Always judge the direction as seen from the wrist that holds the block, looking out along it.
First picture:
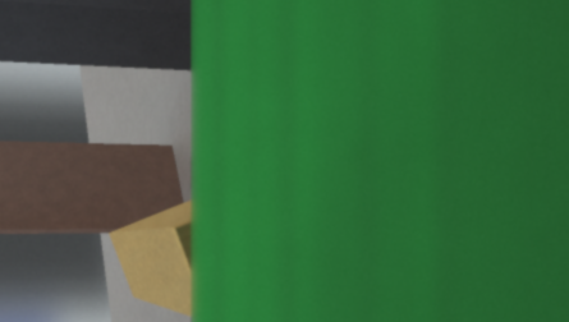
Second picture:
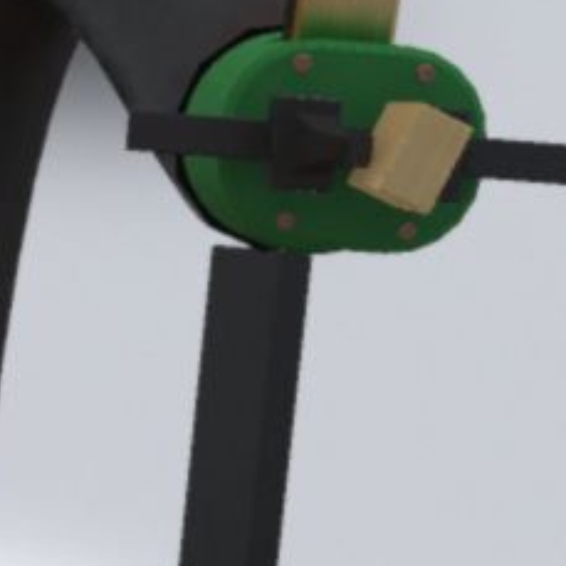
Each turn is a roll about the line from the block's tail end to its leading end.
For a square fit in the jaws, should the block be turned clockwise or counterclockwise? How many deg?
22° clockwise
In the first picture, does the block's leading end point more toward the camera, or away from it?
Away
